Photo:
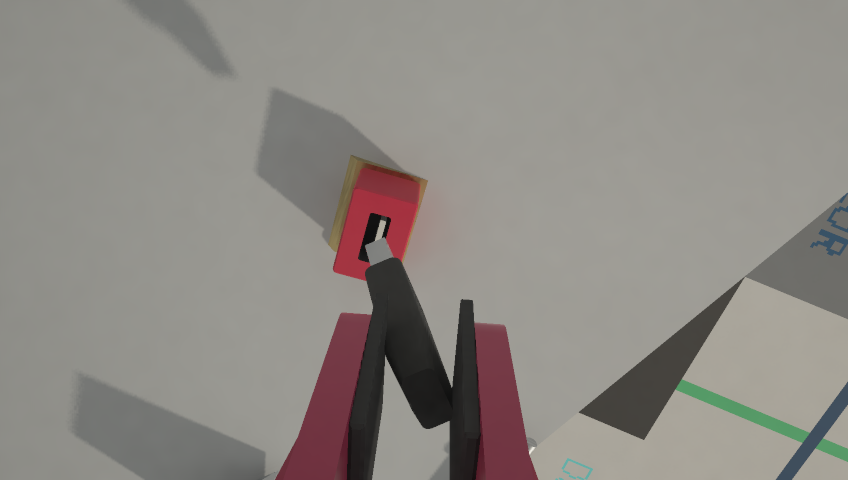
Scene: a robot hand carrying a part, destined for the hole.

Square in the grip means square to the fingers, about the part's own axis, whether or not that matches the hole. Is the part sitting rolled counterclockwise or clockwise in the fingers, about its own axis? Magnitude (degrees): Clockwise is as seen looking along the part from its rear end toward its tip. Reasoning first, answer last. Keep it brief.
Across its tip, its midline runs from (375, 267) to (394, 259)
Square in the fingers, that would run from (374, 264) to (395, 263)
So it's rolled about 24° counterclockwise
Final answer: counterclockwise, 24 degrees
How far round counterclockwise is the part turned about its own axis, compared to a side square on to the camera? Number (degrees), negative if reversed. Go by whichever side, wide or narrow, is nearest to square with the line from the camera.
6
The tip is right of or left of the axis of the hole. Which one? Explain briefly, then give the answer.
Tip at (385, 263), hole at (374, 239)
Gap along the axis ≈ 18.8 mm
Pushed straight in, it lands at (392, 229)
Its miss has a component of 15.1 px right
Scale that way ≈ 4.27 px/mm
Offset = 15.1 / 4.27 = 3.5 mm
Final answer: right
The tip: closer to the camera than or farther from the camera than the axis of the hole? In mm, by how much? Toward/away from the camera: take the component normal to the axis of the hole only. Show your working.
Tip at (385, 263), hole at (374, 239)
Gap along the axis ≈ 18.8 mm
Pushed straight in, it lands at (392, 229)
Its miss has a component of 13.3 px closer to the camera
Scale that way ≈ 3.9 px/mm
Offset = 13.3 / 3.9 = 3.4 mm
Final answer: closer, 3.4 mm
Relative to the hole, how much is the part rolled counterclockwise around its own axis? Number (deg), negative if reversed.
36
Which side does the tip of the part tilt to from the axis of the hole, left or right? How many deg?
left, 14 degrees
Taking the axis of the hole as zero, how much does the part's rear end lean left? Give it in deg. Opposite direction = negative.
-14
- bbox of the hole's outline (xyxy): [357, 212, 391, 265]
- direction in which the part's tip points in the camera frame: [-0.19, -0.44, 0.88]
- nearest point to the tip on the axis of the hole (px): (365, 274)
